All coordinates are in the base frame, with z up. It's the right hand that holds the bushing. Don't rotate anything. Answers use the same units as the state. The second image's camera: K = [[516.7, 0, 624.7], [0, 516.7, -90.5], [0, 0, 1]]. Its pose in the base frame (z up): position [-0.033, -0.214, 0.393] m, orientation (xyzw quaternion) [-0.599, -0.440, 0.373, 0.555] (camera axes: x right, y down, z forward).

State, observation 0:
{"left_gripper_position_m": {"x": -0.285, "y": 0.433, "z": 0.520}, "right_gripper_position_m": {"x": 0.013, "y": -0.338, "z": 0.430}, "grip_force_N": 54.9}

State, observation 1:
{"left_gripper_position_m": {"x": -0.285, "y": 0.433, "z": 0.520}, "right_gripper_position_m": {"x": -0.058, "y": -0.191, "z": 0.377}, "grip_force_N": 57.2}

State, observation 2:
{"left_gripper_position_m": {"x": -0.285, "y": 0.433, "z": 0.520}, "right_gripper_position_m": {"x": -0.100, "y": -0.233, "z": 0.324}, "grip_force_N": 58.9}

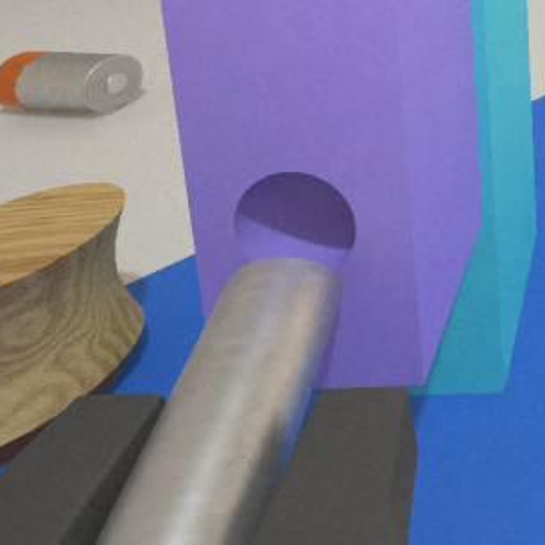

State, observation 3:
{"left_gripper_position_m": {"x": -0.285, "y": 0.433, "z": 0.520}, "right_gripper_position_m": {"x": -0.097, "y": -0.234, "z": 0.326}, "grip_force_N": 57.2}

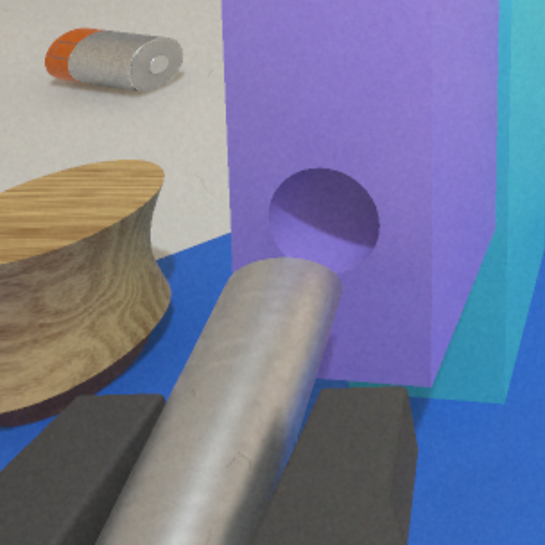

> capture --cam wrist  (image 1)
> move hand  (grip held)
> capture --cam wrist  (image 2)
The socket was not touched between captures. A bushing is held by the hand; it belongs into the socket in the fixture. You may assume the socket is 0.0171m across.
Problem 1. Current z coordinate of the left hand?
0.520 m
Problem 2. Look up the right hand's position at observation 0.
{"x": 0.013, "y": -0.338, "z": 0.430}
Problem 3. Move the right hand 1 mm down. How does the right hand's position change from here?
{"x": 0.000, "y": 0.000, "z": -0.001}
